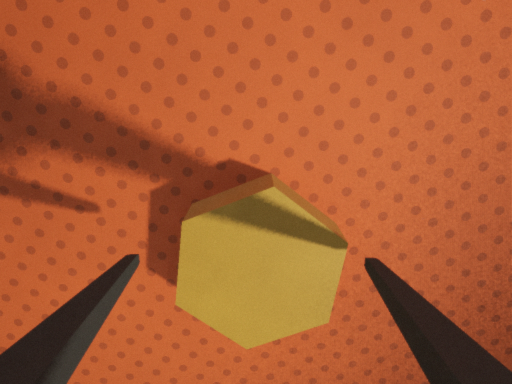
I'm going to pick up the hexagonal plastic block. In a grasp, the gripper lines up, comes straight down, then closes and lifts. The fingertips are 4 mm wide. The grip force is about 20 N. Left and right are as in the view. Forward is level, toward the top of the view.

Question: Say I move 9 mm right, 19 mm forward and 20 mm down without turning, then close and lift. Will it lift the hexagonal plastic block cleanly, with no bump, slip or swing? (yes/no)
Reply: no

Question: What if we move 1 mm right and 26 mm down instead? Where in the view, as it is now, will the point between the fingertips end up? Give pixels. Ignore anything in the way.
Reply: (255, 230)
